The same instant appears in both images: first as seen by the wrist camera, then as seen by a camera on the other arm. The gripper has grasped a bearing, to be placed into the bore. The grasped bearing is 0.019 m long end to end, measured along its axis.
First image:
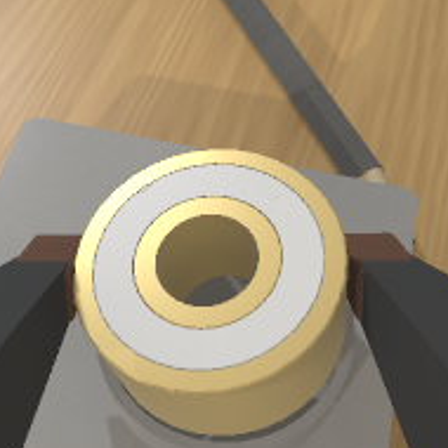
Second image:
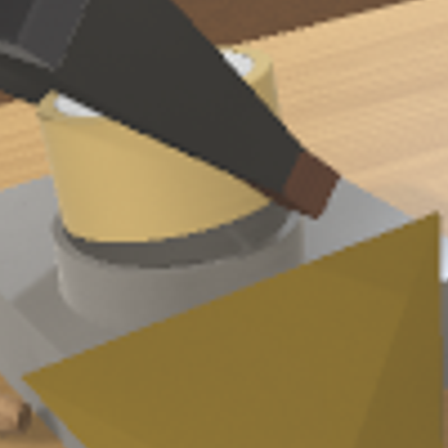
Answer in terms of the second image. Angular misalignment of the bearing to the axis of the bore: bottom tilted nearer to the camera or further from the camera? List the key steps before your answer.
Bottom at (175, 196)
10 mm back along its center line: (163, 137)
If it were straight, that would be at (169, 139)
The difference has a component of 2.8 px further from the camera
At about 2.43 px/mm, that's 2.8 / 2.43 = 1.2 mm
Its back end leans asin(1.2 / 10) = 7° that way, so its bottom points nearer to the camera
Answer: Nearer
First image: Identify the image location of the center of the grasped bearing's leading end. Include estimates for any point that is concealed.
(224, 315)
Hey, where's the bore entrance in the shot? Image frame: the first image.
(224, 323)
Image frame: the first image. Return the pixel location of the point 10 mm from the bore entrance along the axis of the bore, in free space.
(225, 296)
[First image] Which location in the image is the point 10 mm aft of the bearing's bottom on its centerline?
(215, 287)
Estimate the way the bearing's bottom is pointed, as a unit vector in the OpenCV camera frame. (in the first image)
[0.15, 0.51, 0.85]
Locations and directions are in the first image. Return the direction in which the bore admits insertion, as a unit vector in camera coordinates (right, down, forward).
[0.00, 0.51, 0.86]
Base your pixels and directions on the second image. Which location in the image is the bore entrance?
(176, 212)
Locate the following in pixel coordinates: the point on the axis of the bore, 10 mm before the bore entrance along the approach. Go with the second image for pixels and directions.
(170, 156)
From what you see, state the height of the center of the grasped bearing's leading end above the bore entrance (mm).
2.9 mm
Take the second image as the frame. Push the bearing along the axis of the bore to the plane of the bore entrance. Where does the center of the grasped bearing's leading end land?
(176, 212)
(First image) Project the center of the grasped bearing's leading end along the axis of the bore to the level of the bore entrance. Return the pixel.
(224, 323)
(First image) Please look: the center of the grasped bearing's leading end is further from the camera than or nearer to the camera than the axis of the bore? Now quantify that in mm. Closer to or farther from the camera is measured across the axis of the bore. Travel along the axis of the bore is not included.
0.0 mm
